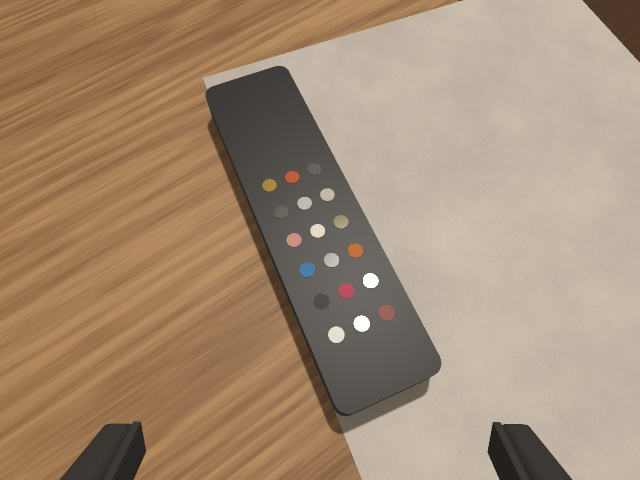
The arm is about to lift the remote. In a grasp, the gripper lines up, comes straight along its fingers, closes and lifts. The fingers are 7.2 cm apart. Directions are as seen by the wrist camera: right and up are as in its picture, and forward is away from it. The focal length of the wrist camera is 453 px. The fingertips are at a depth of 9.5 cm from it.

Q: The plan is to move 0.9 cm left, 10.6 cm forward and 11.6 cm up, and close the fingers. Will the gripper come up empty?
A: Yes
